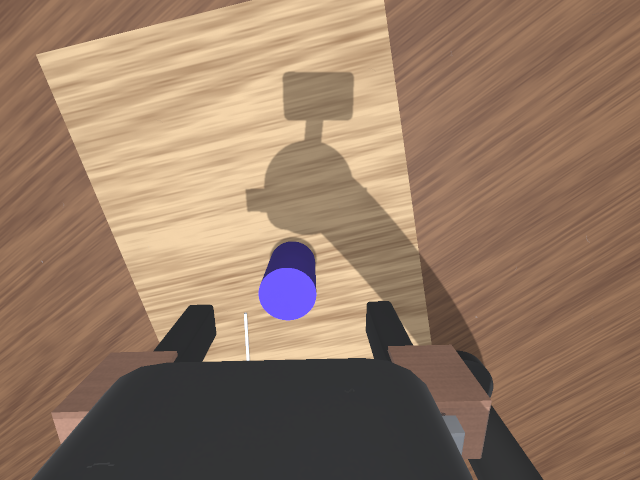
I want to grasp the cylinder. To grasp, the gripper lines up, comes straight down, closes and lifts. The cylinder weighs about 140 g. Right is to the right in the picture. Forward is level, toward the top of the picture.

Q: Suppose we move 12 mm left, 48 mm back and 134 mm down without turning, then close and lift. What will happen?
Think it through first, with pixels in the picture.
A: Open fingertips: (251, 288) and (325, 287)
Their height above the table: 69 mm
Way in: clear.
The fingers overlap it by 10 mm from their tips.
Width at the pads: 49 mm
Once gripped, the pads press on it head-on.
Weight: about 140 g
Center of mass: (290, 276), 2 mm horizontally from the middle of where it's gripped
The pads can hold that.
Answer: It's held firmly, and lifts cleanly.
